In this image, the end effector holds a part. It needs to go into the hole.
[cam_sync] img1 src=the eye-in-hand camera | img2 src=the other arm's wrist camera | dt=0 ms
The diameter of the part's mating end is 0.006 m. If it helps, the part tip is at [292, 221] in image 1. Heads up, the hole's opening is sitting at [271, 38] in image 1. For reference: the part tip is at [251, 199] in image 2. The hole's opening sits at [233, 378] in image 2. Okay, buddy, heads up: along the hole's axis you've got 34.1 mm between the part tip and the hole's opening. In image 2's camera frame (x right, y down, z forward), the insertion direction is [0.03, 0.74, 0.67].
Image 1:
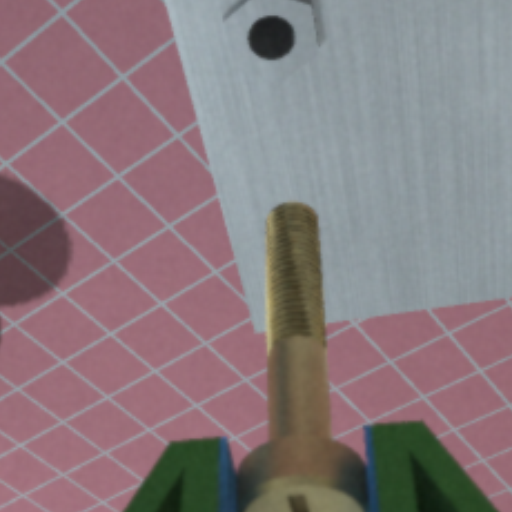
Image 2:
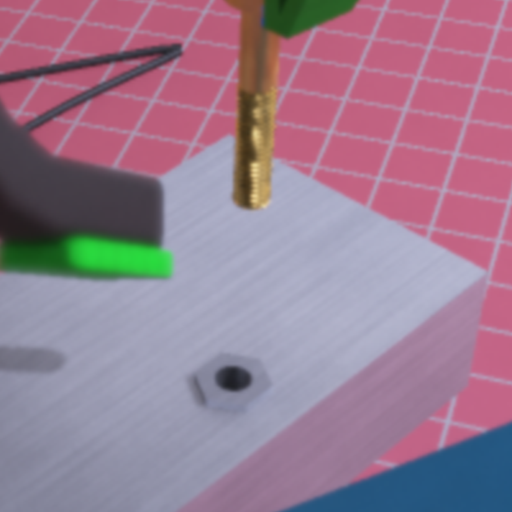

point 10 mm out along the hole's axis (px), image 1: [272, 78]
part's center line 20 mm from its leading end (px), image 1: [296, 349]
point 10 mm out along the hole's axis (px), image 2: [235, 333]
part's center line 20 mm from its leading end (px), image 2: [257, 89]
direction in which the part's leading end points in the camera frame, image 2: [0.03, 0.74, 0.67]
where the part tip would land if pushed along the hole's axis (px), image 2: [242, 364]
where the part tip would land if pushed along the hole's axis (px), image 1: [286, 61]
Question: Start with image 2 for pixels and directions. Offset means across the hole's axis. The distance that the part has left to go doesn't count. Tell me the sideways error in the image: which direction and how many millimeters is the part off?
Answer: Right, 1 mm
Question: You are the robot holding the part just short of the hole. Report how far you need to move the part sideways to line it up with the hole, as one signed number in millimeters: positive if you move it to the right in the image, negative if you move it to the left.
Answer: -1 mm
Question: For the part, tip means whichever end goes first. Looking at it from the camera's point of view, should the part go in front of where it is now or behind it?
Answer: front
